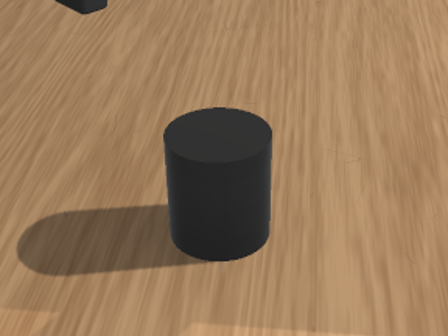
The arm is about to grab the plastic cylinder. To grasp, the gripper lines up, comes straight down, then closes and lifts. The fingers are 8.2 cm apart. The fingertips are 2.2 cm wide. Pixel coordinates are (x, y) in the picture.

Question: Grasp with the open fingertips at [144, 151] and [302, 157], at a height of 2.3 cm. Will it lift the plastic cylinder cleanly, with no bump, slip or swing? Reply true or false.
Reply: false
